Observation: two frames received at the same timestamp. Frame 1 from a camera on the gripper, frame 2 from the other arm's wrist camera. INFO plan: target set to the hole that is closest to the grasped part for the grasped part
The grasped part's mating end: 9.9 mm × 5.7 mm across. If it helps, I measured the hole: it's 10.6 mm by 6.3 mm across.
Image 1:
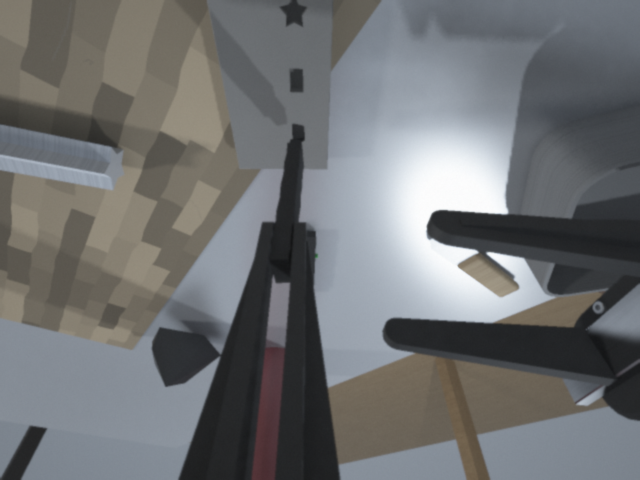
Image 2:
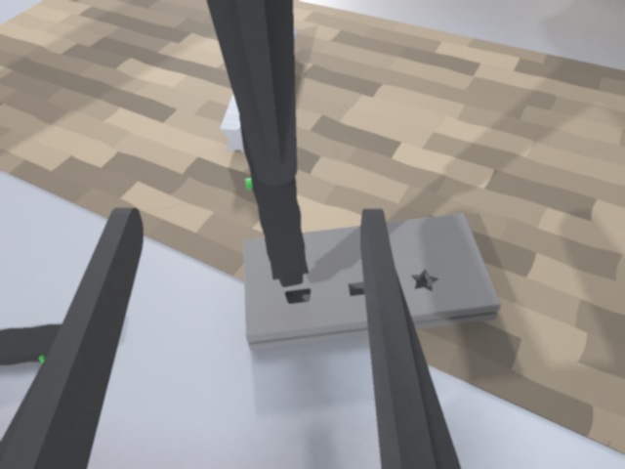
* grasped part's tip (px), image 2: x=291, y=280
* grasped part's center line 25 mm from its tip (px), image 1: x=293, y=178

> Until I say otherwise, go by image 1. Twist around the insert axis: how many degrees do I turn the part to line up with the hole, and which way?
4°, clockwise

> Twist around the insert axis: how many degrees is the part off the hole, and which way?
4°, counterclockwise
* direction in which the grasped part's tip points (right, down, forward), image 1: [0.01, -0.73, 0.69]

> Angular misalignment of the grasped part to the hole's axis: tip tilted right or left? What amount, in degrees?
1 degree right

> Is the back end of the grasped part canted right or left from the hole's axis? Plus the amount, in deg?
1 degree left
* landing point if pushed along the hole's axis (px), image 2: x=293, y=295
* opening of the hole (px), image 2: x=298, y=296

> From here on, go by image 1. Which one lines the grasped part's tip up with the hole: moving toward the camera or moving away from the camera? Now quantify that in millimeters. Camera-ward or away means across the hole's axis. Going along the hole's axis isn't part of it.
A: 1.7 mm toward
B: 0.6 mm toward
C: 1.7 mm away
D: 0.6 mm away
A
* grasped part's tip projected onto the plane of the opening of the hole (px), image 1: x=297, y=136
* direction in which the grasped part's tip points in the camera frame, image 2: [0.08, 0.66, 0.75]
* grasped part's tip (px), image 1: x=296, y=147
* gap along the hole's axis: 10.7 mm
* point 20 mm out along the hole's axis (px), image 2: x=294, y=266
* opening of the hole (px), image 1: x=298, y=133

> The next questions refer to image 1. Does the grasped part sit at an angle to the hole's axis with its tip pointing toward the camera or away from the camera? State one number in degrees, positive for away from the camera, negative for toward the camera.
-1

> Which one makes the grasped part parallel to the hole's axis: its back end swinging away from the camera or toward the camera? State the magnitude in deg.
1 degree toward
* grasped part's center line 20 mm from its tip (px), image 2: x=285, y=246

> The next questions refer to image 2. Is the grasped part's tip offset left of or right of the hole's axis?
left

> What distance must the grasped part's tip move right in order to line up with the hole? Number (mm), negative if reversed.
1.7

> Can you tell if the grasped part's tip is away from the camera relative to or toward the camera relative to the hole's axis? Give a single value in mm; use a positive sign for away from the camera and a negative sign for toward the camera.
0.5

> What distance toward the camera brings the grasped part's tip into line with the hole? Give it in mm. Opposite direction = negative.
0.5

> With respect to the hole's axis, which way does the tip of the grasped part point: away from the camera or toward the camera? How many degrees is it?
1 degree toward
